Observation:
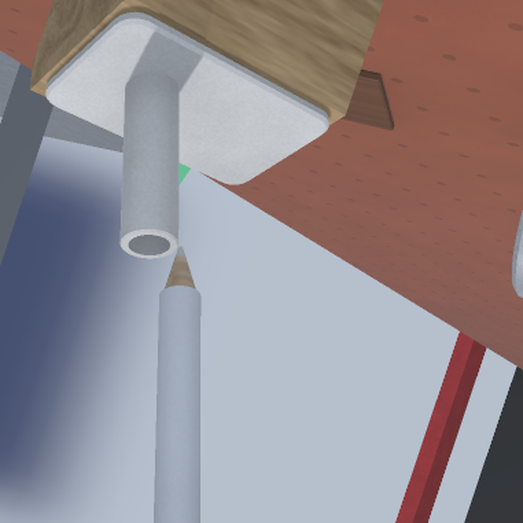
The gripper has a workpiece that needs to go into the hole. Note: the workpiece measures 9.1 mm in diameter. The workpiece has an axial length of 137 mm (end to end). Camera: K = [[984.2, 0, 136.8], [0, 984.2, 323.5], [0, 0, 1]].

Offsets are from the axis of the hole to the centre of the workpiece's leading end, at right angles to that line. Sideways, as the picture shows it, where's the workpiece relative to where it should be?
Too far right

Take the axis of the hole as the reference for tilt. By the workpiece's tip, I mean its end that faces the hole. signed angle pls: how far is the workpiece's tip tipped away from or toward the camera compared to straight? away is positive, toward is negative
+3°

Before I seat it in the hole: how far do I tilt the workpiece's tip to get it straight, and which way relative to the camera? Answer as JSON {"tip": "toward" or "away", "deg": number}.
{"tip": "toward", "deg": 3}

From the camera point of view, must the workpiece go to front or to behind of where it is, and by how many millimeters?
To behind, 1.4 mm
